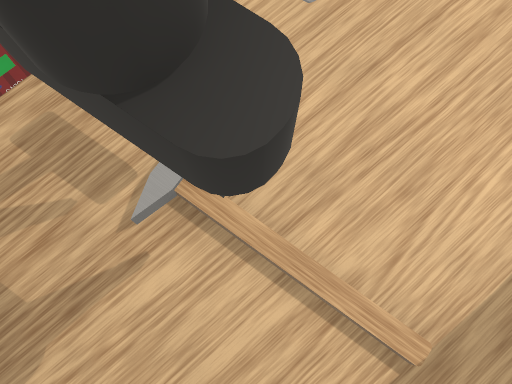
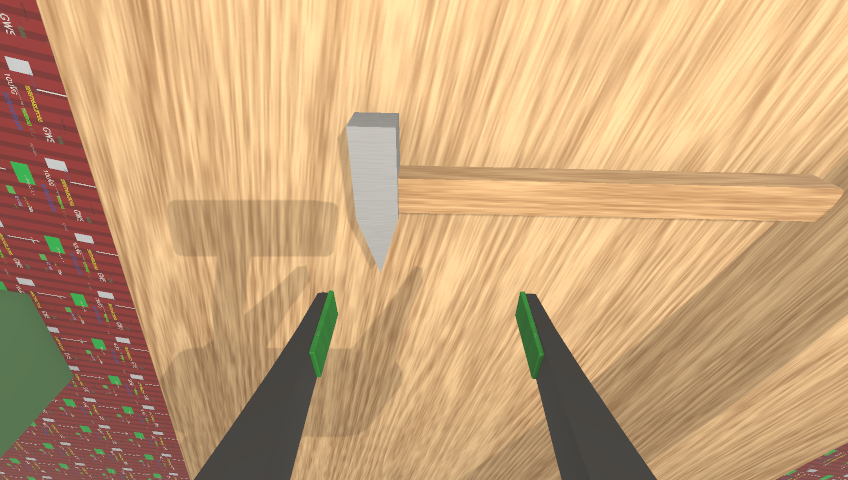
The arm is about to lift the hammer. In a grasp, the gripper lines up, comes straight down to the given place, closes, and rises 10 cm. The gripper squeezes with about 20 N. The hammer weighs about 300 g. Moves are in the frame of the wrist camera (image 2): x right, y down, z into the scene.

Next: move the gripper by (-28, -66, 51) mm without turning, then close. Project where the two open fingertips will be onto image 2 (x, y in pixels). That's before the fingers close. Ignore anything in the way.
(305, 148) and (432, 148)

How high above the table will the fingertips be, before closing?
14 mm

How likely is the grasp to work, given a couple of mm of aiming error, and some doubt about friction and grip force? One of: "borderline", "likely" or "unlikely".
likely

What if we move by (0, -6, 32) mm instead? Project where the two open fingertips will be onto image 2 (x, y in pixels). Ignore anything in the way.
(354, 275) and (497, 276)

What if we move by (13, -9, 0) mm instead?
(373, 275) and (555, 276)

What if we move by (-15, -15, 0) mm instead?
(292, 258) and (473, 259)

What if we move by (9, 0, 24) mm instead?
(372, 292) and (523, 292)

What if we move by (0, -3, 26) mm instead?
(351, 284) and (500, 285)

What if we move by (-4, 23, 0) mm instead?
(324, 370) and (505, 371)

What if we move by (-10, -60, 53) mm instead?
(341, 161) and (467, 162)

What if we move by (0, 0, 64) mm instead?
(366, 280) and (485, 281)
